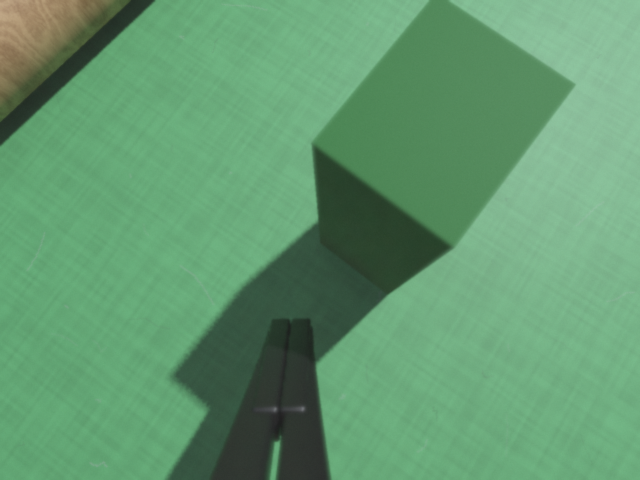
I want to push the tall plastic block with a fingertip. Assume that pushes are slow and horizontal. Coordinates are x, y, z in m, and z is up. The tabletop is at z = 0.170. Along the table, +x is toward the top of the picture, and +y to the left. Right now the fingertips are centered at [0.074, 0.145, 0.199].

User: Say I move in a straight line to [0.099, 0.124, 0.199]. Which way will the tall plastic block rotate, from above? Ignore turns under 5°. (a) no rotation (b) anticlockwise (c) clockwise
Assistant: a
